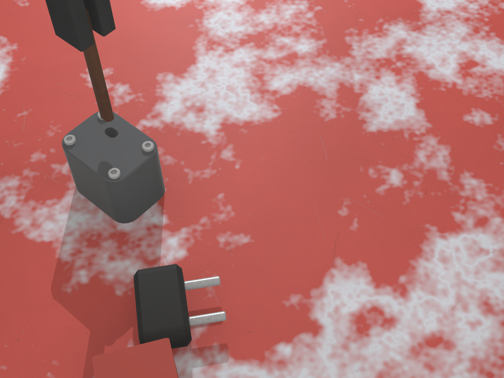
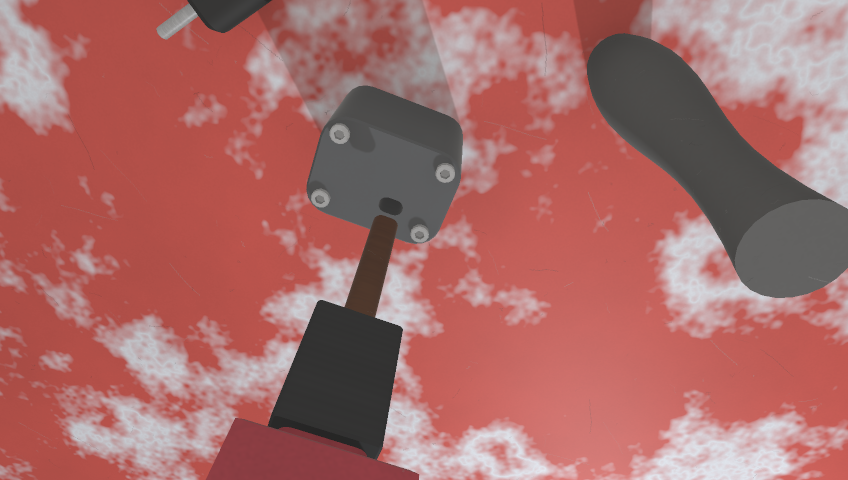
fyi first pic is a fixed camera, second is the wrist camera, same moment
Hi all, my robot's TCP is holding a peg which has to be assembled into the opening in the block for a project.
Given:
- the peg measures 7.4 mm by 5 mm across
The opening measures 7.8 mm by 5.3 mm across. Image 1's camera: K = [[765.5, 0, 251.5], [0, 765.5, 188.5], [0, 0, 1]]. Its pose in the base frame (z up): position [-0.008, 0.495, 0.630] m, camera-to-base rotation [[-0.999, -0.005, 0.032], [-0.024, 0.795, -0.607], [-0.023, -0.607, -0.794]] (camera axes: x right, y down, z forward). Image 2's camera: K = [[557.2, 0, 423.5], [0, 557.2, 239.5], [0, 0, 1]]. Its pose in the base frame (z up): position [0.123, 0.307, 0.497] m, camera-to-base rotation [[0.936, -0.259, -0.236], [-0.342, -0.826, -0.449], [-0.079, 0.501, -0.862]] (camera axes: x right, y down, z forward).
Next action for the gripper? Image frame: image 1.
It's lined up and straight, so slide it straight in.

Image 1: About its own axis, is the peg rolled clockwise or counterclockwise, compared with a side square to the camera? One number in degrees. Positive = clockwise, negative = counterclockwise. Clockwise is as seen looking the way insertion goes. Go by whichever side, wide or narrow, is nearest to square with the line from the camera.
-31.6
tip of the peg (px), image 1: (107, 116)
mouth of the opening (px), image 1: (111, 132)
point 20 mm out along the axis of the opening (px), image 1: (104, 104)
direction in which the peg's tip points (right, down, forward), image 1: [0.02, 0.61, 0.80]
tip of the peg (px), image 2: (385, 224)
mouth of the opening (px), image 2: (390, 206)
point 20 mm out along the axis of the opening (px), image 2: (381, 238)
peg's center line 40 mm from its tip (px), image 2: (361, 305)
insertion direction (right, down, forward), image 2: [0.08, -0.50, 0.86]
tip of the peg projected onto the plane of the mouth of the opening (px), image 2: (390, 206)
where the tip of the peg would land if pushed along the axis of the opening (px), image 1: (111, 132)
